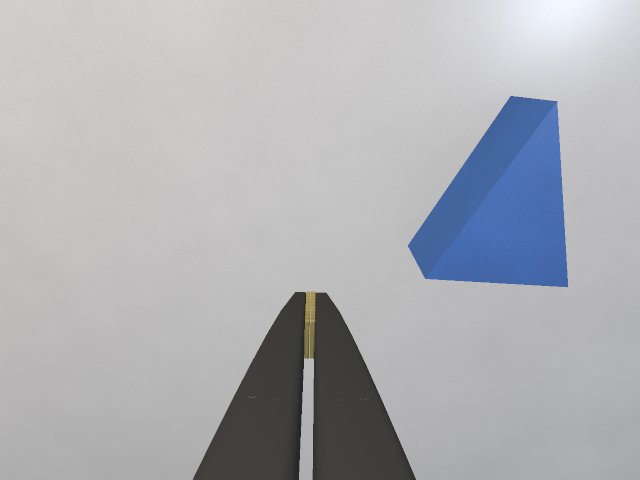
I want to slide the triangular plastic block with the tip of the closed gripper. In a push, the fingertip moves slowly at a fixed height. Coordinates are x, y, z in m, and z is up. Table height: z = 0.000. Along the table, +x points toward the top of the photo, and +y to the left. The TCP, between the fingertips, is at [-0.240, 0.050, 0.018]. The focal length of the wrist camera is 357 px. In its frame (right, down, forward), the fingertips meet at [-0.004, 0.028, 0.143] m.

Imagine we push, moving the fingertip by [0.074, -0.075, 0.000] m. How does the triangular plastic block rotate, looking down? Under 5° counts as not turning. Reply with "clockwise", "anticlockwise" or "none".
clockwise

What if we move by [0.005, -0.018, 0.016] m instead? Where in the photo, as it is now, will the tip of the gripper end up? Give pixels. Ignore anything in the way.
[360, 323]
